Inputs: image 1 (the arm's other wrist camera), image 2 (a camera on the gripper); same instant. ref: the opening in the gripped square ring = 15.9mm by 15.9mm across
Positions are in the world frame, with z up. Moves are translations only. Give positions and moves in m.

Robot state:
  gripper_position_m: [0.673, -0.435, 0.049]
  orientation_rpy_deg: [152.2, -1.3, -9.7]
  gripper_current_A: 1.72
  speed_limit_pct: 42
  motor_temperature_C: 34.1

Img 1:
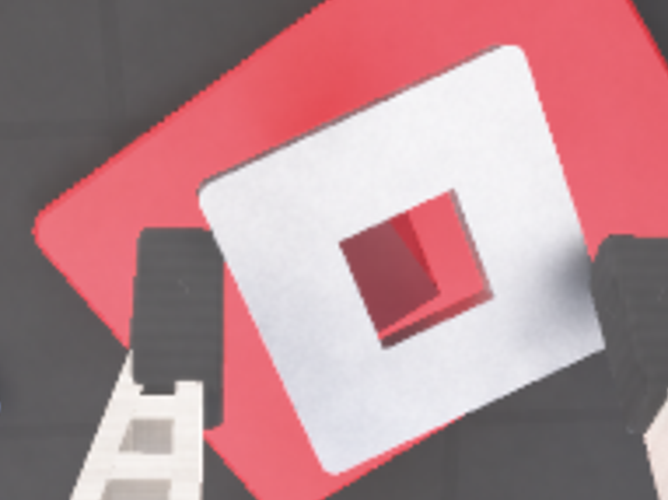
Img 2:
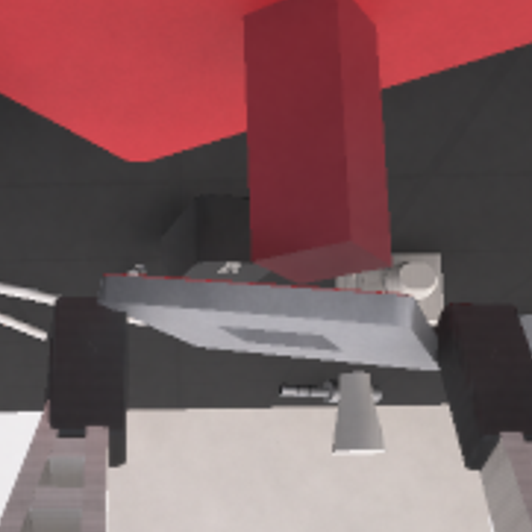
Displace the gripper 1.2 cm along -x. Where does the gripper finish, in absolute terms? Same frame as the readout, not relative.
[0.661, -0.435, 0.049]
